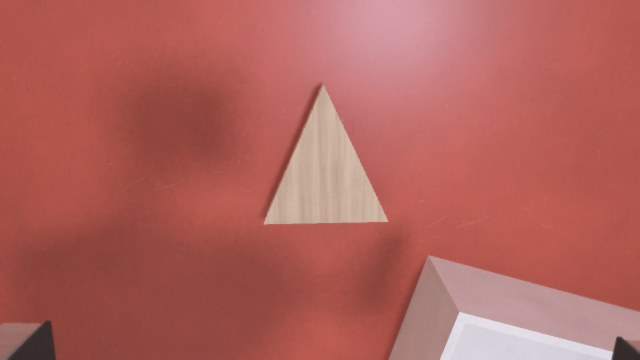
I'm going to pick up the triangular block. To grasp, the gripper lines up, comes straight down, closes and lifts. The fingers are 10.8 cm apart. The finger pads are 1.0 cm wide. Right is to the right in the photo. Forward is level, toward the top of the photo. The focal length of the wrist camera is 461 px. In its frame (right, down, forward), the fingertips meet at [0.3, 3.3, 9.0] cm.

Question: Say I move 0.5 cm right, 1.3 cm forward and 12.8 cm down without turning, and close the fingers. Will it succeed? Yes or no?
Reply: Yes

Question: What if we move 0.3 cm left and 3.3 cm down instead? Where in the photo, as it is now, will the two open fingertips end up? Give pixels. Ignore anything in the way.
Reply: [112, 265] and [521, 278]

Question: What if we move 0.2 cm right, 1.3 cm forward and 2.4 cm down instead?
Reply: [111, 231] and [568, 245]

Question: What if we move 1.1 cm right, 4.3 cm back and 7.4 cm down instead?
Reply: [211, 322] and [500, 331]
